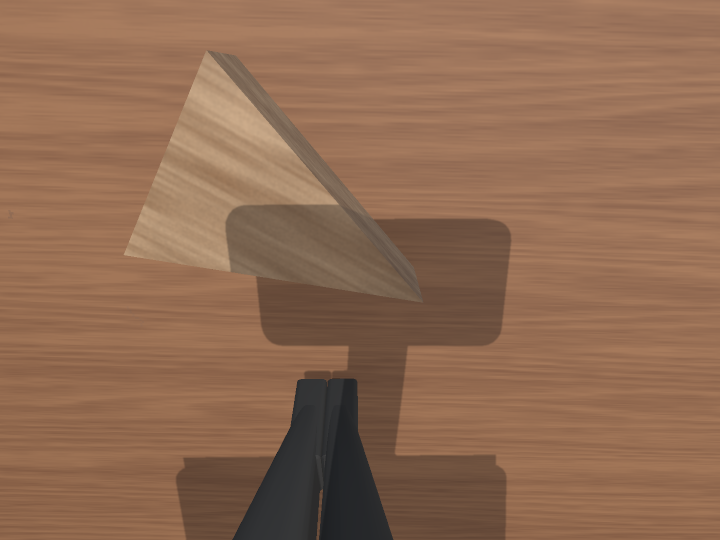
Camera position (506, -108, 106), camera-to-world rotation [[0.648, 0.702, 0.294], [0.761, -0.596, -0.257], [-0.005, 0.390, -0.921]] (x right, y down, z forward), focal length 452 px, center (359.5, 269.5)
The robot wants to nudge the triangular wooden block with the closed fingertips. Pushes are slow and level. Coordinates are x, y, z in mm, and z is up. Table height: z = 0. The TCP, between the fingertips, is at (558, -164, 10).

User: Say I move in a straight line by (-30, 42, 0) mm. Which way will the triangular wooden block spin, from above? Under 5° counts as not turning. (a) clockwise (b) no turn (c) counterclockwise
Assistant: c

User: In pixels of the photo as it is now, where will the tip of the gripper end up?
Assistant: (381, 209)

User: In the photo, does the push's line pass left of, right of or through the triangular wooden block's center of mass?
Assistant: Right of it
